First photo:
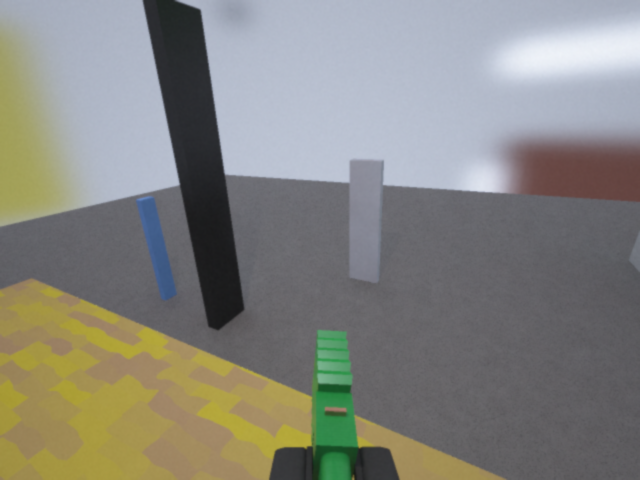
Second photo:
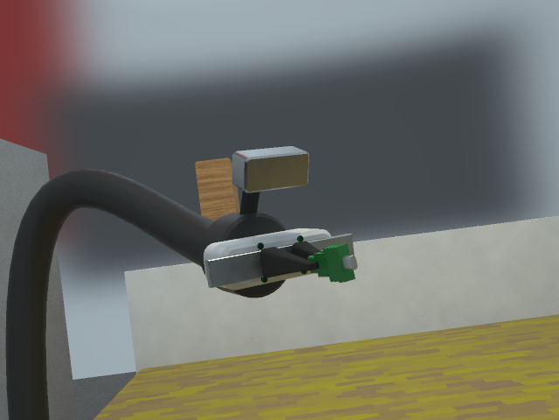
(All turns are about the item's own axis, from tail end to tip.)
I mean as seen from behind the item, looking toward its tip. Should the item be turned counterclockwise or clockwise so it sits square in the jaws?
counterclockwise
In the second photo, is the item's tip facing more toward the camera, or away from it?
toward
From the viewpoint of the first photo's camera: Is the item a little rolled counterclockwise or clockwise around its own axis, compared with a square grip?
clockwise
